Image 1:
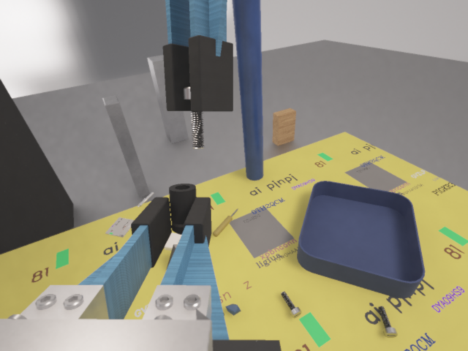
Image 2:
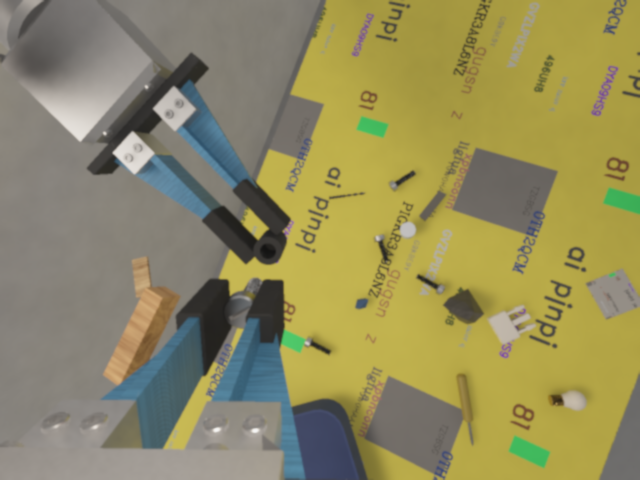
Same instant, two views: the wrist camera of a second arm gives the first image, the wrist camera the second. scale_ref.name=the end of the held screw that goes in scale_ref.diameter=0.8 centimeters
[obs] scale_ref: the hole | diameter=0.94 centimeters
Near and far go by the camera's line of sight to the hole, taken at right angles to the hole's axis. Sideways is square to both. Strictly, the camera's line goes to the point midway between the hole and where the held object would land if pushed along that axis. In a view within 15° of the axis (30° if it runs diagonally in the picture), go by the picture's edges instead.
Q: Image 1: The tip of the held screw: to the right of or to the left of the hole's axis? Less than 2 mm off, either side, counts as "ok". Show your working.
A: Tip at x=198, y=147, hole at x=182, y=187
Gap along the axis ≈ 23.7 mm
Pushed straight in, it lands at x=200, y=184
Its miss has a component of 17.6 px to the right
Scale that way ≈ 1.6 px/mm
Offset = 17.6 / 1.6 = 11.0 mm
Answer: right
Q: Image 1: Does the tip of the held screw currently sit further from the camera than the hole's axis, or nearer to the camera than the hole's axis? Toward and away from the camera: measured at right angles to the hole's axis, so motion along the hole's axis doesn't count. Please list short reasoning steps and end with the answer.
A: Image 1: tip at x=198, y=147, hole at x=182, y=187
Image 2: tip at x=255, y=284, hole at x=267, y=251
Let g be the gap along the axis, d the offset away from image 1's camera, and s the offset to the right in image 1
s ≈ 11.0 mm
In image 1 it looks 23.8 mm out along the axis: 0.96 g + 0.29 d - 0.01 s = 23.8
In image 2 it looks 3.3 mm across the axis (right is positive): 1.0 d - 0.09 s = 3.3
Solving: g = 23.6 mm, d = 4.3 mm
Answer: further
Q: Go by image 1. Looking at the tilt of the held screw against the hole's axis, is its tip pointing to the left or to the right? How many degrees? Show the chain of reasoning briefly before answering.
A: Tip at x=198, y=147
20 mm back along its center line: x=197, y=114
If it were straight, that would be at x=197, y=114
The difference has a component of 0.0 px to the left
At about 1.68 px/mm, that's 0.0 / 1.68 = 0.0 mm
Its tail end leans asin(0.0 / 20) = 0° that way
Answer: 0°
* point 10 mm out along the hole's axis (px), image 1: x=181, y=171
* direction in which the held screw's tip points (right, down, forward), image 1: [0.01, 0.97, 0.26]
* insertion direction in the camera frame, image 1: [0.01, 0.97, 0.26]
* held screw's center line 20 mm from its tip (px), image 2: x=247, y=299
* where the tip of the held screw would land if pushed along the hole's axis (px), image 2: x=263, y=270
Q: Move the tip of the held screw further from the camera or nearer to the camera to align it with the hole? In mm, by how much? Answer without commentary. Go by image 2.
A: 11.5 mm nearer
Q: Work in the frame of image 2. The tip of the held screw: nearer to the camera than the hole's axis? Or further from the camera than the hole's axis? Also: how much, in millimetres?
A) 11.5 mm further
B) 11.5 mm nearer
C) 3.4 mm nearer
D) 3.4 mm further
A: A
